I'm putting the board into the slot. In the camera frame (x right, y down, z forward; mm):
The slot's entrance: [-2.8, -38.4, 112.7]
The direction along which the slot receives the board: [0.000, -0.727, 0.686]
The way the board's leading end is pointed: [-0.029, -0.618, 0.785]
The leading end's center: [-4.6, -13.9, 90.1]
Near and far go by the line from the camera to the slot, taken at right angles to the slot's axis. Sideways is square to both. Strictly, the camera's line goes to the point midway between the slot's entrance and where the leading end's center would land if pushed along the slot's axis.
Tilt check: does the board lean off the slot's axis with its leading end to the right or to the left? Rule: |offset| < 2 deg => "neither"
neither

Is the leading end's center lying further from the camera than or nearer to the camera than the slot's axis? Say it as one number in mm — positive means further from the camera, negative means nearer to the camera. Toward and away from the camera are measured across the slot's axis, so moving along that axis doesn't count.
0

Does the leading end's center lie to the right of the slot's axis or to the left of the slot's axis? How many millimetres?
2 mm left

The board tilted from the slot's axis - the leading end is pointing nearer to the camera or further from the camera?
further
